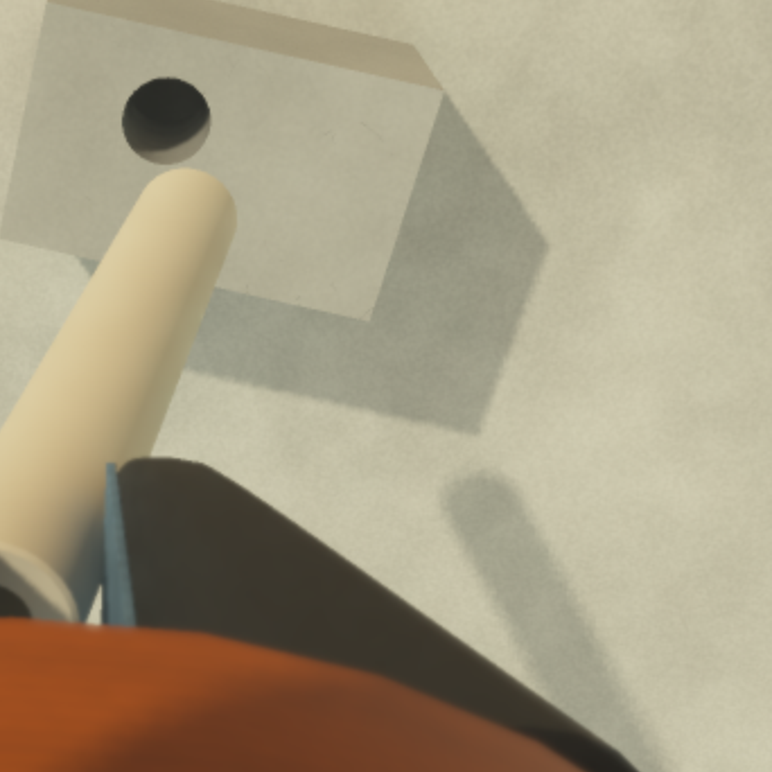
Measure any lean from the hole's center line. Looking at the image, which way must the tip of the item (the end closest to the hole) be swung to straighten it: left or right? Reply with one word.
left
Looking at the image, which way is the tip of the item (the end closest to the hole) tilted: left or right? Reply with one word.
right
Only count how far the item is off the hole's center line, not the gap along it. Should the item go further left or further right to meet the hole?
left
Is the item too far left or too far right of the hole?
right
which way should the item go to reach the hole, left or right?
left
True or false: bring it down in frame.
False
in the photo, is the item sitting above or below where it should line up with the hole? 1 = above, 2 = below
2
